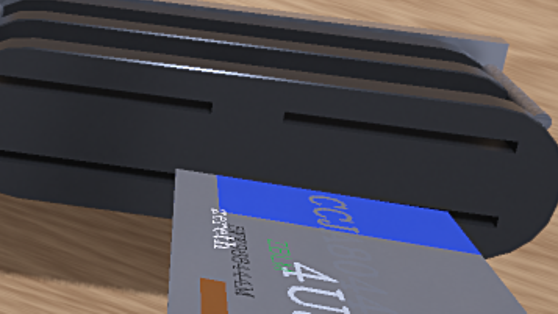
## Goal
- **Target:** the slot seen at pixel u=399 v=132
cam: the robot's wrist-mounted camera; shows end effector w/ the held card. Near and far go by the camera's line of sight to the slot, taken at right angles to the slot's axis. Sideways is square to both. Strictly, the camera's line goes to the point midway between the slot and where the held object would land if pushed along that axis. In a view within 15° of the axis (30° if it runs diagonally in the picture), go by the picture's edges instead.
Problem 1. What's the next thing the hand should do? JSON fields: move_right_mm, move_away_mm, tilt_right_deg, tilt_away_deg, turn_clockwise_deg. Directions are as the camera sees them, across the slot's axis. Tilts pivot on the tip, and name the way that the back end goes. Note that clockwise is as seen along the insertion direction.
{"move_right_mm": 24.0, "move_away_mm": 18.1, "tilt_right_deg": -1, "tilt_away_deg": 14, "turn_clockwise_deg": 2}
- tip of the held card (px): (307, 191)
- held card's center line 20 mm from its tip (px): (323, 232)
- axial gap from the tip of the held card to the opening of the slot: 32.9 mm
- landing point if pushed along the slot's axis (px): (276, 112)
